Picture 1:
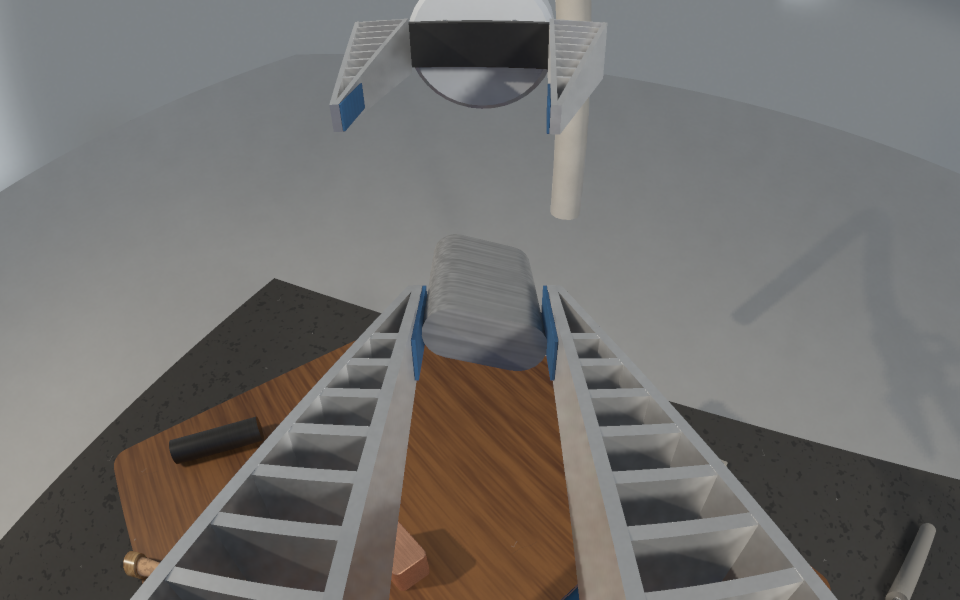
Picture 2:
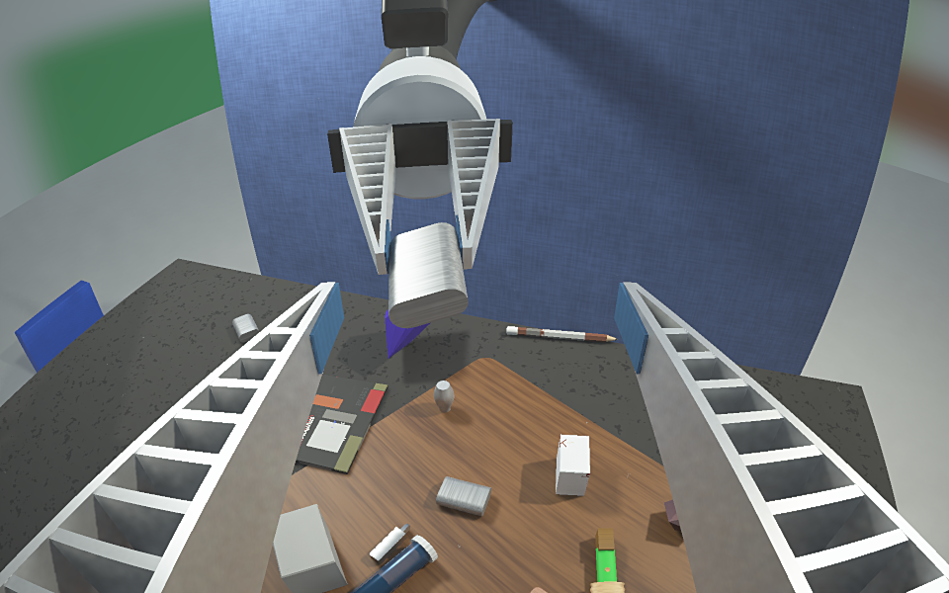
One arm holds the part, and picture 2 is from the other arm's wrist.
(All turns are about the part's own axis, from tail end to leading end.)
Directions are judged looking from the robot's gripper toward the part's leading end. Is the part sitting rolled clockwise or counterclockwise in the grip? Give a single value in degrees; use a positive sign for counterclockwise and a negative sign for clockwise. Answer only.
-15.1
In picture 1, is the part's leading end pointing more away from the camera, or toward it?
Away
